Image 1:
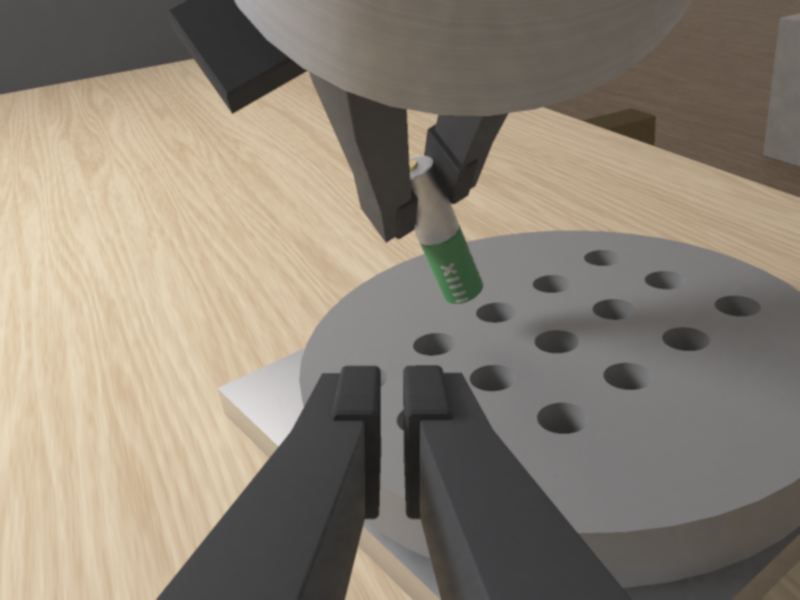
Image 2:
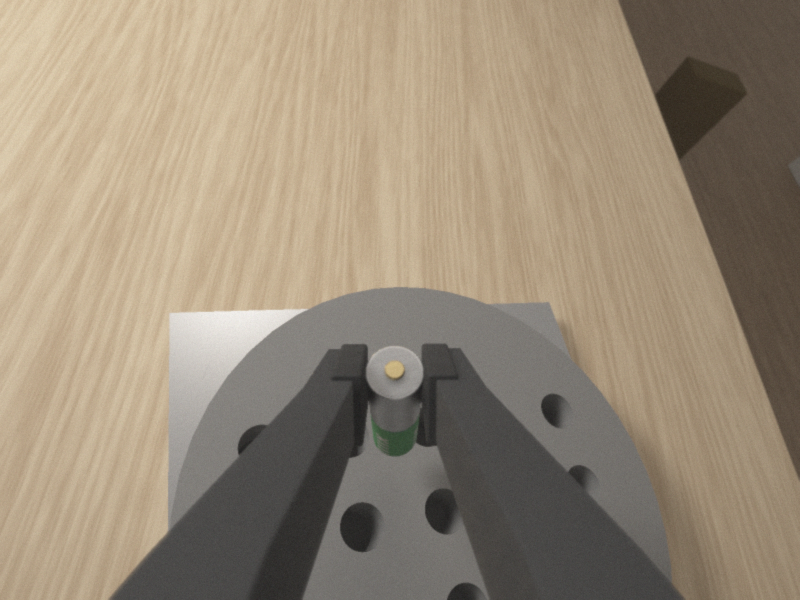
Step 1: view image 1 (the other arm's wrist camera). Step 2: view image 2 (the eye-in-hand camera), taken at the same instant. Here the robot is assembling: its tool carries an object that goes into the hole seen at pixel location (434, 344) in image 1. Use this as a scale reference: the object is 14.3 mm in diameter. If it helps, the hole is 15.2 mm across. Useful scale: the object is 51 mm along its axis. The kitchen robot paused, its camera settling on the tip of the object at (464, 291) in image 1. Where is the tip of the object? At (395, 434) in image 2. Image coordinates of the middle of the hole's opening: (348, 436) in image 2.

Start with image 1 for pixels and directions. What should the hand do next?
Tilt the object's rear end 16 degrees right and 7 degrees to the far side, pivoting on its tip. Move the object 12.0 mm left and 1.1 mm to the near side. Then guide it straight in.
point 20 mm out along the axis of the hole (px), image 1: (429, 294)
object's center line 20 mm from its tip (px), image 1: (444, 245)
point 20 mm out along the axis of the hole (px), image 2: (362, 418)
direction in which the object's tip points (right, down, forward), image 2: [-0.01, 0.53, 0.85]
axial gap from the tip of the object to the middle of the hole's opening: 19.5 mm
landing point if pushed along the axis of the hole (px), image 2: (378, 450)
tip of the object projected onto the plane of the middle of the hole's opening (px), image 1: (467, 339)
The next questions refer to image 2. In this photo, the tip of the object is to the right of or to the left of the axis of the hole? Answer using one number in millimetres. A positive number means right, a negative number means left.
11.3
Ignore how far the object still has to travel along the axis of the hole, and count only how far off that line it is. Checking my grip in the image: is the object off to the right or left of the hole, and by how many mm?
Right, 11.3 mm
